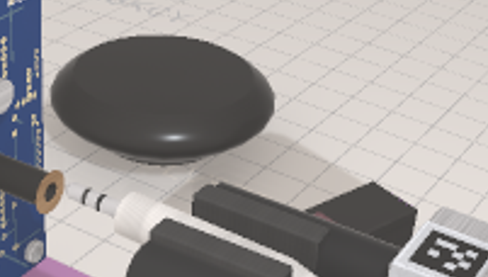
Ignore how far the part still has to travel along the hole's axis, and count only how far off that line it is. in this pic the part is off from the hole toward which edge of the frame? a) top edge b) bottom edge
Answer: a
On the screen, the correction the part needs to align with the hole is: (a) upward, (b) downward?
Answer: (b) downward
